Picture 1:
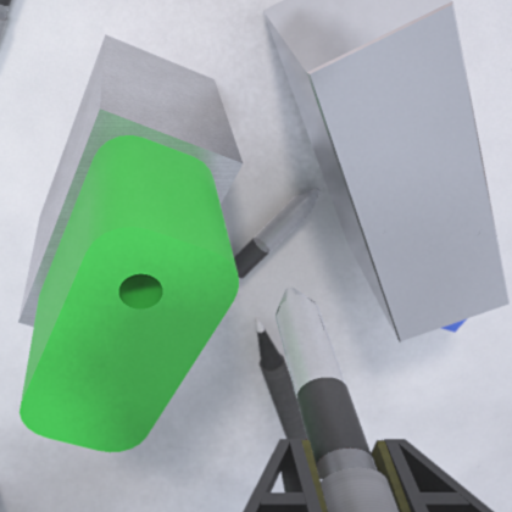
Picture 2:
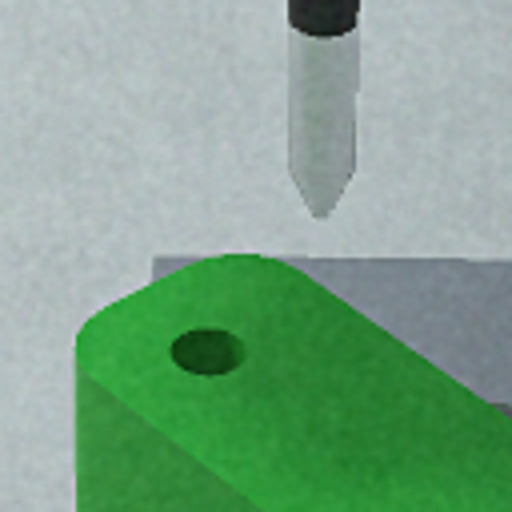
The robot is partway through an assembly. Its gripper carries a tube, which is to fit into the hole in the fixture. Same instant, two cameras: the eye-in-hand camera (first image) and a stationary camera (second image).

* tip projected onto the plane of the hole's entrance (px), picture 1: [289, 290]
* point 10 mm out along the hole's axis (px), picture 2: [209, 290]
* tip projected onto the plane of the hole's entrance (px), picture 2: [320, 215]
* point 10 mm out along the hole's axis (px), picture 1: [141, 319]
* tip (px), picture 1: [290, 291]
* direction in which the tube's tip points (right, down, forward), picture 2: [0.01, 0.86, 0.51]
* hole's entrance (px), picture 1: [140, 291]
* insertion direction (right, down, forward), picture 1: [0.00, -0.62, 0.79]
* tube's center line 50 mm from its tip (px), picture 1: [345, 470]
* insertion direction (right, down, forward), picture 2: [-0.01, 0.87, 0.49]

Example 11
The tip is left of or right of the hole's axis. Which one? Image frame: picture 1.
right

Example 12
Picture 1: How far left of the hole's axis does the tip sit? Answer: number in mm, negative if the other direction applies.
-33.3
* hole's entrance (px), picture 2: [208, 351]
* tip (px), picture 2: [320, 214]

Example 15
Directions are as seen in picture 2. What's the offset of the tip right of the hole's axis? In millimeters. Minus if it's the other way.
+14.7

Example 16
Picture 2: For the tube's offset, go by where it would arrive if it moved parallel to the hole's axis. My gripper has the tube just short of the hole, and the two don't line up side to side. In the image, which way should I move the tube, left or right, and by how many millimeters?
Left, 14.7 mm
